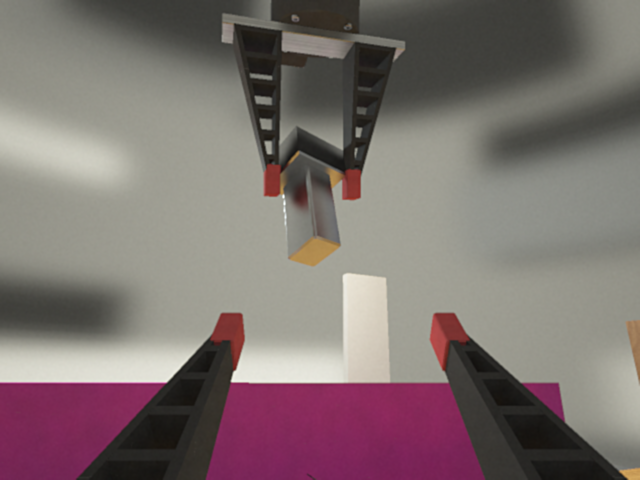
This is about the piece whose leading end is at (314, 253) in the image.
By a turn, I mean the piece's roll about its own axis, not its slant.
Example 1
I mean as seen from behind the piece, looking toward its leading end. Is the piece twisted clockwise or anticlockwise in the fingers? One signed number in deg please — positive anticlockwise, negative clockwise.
25
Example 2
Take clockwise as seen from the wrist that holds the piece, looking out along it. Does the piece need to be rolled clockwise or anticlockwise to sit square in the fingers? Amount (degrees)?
Clockwise, 25°
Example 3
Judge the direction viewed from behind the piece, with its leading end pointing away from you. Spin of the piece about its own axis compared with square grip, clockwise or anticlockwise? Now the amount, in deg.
Anticlockwise, 25°
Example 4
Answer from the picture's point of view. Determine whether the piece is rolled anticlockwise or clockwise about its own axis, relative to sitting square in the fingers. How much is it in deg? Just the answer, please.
Clockwise, 25°
